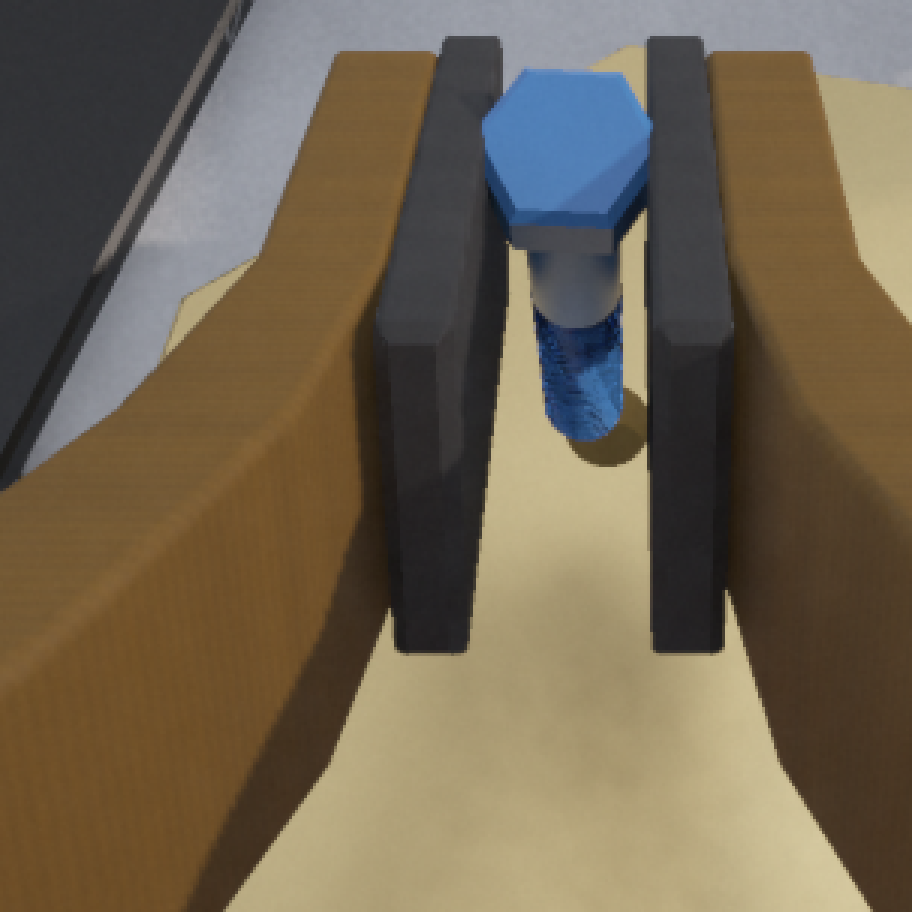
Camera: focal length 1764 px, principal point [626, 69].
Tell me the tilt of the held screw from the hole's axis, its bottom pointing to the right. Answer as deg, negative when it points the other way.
0
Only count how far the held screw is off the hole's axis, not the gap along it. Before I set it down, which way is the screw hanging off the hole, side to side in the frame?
Left
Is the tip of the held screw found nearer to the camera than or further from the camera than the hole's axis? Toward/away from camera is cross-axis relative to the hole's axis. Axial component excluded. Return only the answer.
nearer
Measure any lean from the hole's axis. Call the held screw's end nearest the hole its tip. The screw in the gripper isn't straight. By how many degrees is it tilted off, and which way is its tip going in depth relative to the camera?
4°, tip away from the camera
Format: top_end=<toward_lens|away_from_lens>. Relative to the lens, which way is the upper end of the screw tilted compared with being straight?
top_end=toward_lens
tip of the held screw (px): [583, 404]
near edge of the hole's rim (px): [608, 466]
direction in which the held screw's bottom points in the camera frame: [0.00, 0.49, 0.87]
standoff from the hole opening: 18.3 mm
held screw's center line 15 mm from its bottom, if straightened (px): [576, 269]
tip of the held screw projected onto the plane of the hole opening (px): [590, 525]
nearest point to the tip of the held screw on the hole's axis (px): [604, 291]
